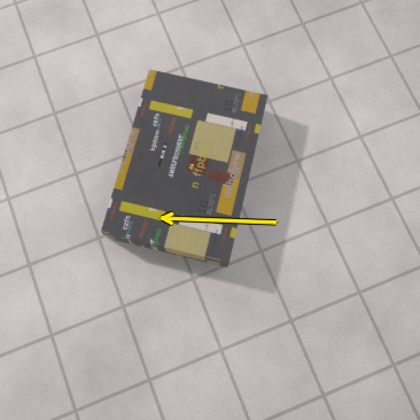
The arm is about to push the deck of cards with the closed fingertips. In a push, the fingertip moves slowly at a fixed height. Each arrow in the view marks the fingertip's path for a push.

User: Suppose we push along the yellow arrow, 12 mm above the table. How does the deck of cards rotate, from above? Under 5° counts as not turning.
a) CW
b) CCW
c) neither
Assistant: a

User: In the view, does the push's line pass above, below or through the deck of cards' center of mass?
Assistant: Below it

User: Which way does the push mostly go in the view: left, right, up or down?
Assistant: left

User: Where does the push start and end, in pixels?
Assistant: From (275, 222) to (162, 218)
